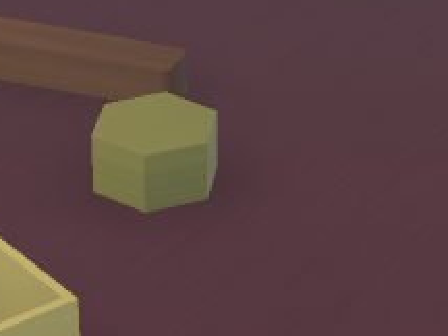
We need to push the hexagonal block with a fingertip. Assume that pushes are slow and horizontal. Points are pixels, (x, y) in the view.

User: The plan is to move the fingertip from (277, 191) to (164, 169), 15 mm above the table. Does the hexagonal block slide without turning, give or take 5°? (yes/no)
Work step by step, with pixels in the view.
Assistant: In the view, it goes mostly left.
The center of mass is at (155, 151).
The push's line passes below the center of mass.
Pushing left, below the center of mass, turns it clockwise.
Answer: no
